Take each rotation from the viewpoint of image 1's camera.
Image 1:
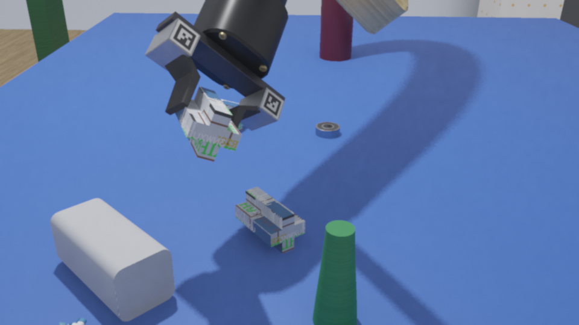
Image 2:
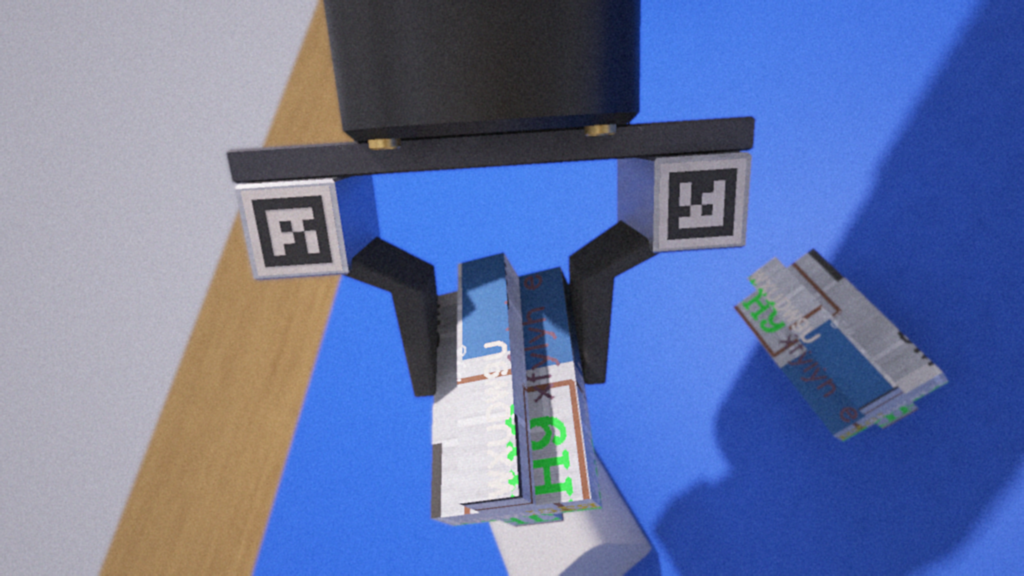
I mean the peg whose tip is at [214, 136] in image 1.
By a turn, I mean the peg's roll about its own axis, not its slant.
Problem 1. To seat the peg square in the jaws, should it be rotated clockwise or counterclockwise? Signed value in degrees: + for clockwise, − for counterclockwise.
17
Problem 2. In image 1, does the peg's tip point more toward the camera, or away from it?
toward
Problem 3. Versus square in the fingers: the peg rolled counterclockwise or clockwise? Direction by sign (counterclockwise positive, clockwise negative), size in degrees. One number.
17
